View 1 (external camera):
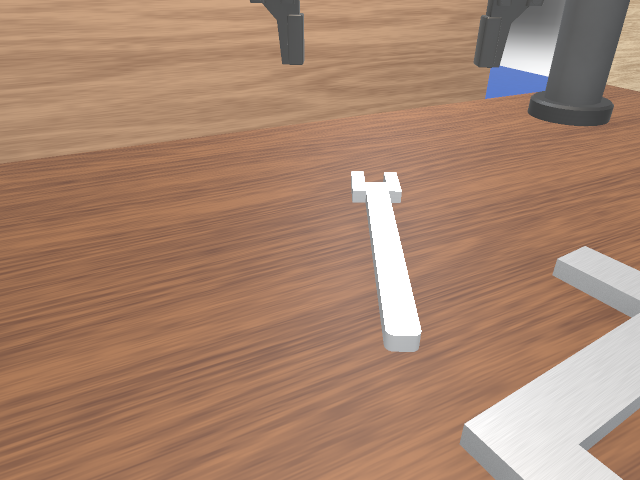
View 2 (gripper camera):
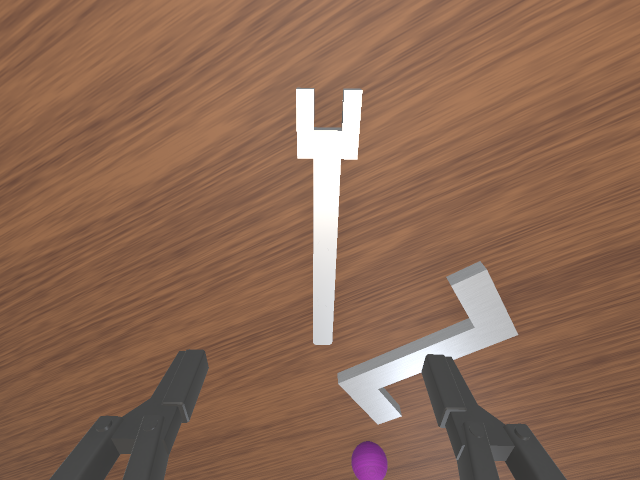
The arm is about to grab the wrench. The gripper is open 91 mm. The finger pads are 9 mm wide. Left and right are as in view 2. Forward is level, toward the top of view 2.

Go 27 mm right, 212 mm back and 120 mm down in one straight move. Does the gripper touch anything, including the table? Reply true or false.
true
